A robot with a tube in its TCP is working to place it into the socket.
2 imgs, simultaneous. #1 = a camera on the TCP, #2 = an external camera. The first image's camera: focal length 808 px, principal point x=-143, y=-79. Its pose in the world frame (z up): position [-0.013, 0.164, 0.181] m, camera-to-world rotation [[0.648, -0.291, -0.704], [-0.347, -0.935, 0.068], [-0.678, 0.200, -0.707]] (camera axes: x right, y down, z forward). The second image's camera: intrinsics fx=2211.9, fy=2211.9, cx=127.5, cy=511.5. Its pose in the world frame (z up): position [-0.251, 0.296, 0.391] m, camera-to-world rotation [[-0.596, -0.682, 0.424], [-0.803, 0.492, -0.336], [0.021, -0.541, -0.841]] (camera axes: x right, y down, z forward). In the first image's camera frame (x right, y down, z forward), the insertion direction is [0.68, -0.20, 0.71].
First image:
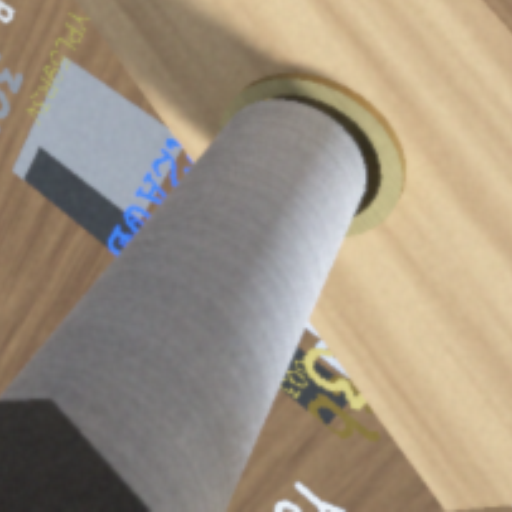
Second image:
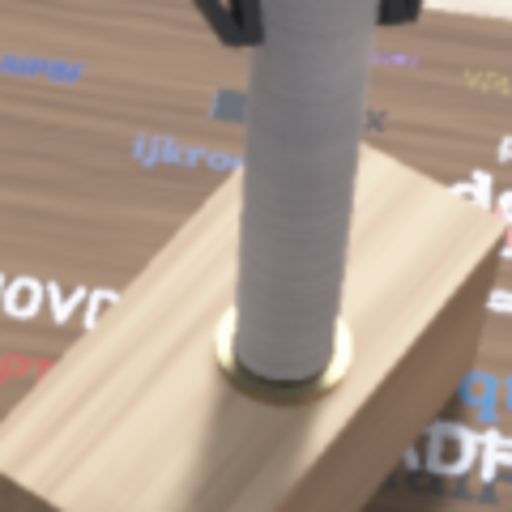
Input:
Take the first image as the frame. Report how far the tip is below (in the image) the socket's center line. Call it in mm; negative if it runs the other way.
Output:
-0.3

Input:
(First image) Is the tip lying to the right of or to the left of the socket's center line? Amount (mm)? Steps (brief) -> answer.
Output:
Tip at x=290, y=161, socket at x=303, y=158
Gap along the axis ≈ 3.0 mm
Pushed straight in, it lands at x=295, y=154
Its miss has a component of 8.8 px left
Scale that way ≈ 7.41 px/mm
Offset = 8.8 / 7.41 = 1.2 mm
Final answer: Left, 1.2 mm

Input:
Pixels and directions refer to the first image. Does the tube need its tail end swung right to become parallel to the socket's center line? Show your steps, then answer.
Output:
Tip at x=290, y=161
50 mm back along its center line: x=171, y=351
If it were straight, that would be at x=153, y=348
The difference has a component of 19.5 px right
At about 10.24 px/mm, that's 19.5 / 10.24 = 1.9 mm
Its tail end leans asin(1.9 / 50) = 2° that way, so its tip points left
Final answer: No
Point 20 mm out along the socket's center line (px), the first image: x=262, y=217
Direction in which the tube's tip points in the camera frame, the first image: [0.65, -0.19, 0.74]
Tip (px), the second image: x=284, y=339
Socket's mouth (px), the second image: x=283, y=343
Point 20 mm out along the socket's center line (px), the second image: x=292, y=278
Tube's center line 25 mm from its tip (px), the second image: x=292, y=251
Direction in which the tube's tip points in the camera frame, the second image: [0.00, 0.57, 0.82]
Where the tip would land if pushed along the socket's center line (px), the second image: x=283, y=348
